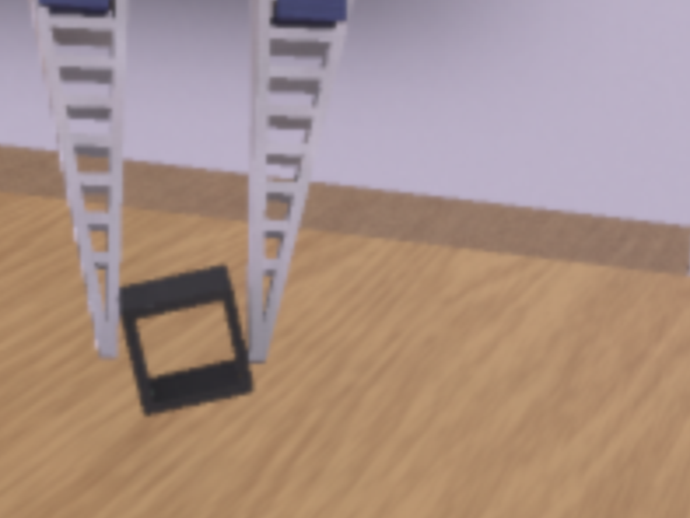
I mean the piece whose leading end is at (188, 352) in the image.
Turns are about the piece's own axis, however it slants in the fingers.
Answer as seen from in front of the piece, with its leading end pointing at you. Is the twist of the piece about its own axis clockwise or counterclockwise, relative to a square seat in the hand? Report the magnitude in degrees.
15.2 degrees counterclockwise
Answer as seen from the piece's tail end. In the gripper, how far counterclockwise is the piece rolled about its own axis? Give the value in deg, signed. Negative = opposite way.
-15.2
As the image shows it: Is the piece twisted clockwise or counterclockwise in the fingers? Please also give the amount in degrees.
15.2 degrees counterclockwise
